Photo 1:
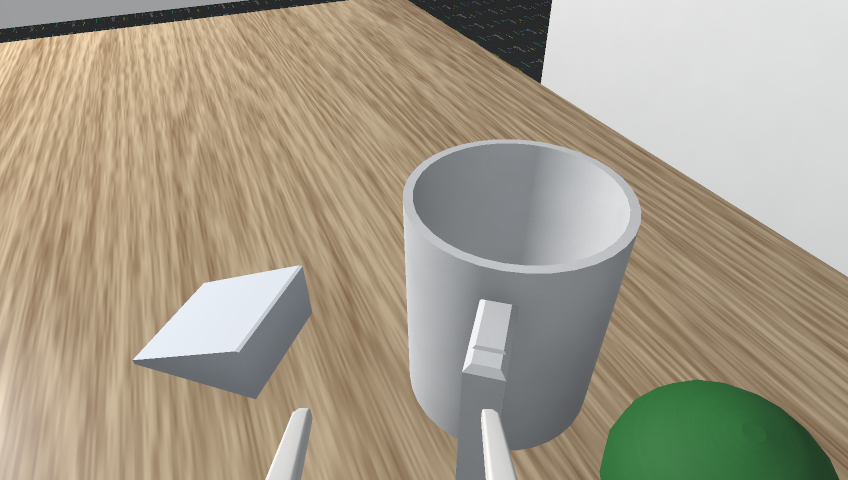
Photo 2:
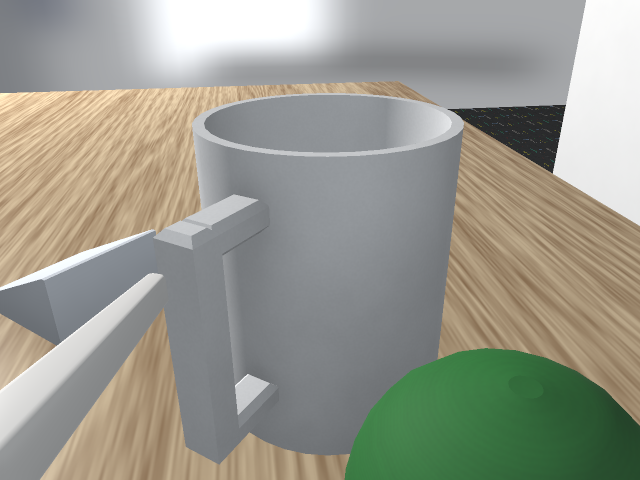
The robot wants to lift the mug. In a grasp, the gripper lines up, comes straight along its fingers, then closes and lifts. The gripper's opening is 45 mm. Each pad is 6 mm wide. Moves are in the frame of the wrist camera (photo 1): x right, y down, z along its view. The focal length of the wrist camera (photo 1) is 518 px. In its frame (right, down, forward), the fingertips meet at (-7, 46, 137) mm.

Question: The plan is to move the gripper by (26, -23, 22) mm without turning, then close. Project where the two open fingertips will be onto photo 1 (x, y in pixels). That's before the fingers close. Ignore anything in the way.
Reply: (409, 315) and (557, 316)

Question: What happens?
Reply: It's held firmly, and lifts cleanly.

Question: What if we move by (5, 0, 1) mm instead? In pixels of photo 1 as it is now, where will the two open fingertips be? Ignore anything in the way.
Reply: (333, 411) and (501, 412)

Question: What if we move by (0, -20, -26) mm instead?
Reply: (284, 361) and (495, 362)

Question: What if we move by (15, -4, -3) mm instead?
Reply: (368, 401) and (542, 401)

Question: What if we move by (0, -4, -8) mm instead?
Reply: (304, 407) and (484, 408)
